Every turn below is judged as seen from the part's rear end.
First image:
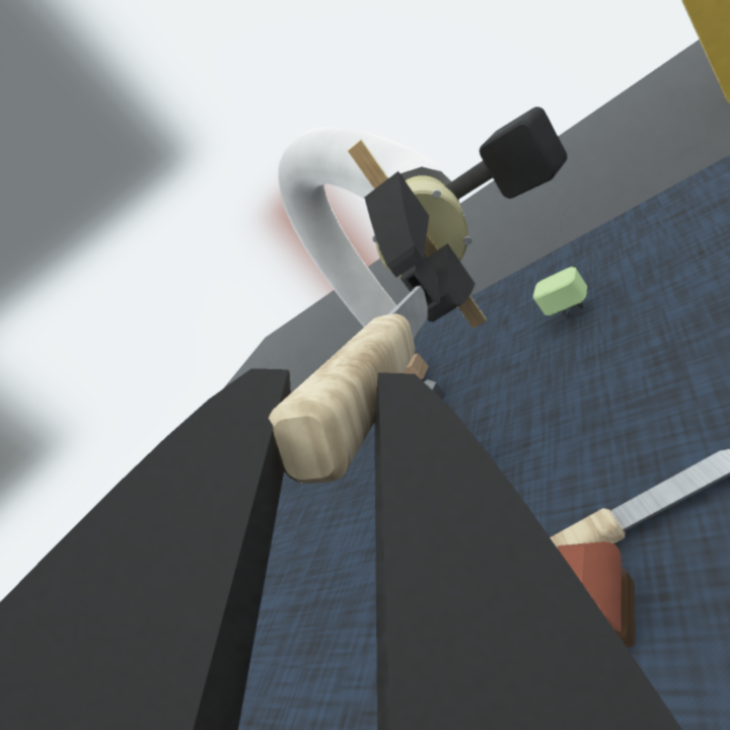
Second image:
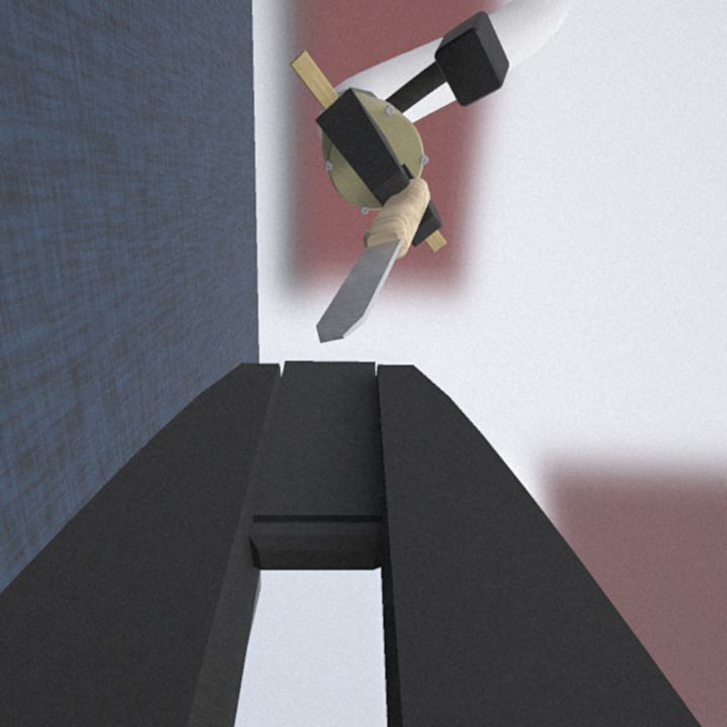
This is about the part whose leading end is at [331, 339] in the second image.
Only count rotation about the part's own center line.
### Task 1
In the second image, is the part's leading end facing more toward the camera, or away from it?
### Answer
Toward

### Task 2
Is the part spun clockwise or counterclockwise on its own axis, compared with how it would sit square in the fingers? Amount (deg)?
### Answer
17 degrees counterclockwise

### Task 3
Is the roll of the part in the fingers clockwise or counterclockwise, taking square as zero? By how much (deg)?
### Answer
17 degrees counterclockwise
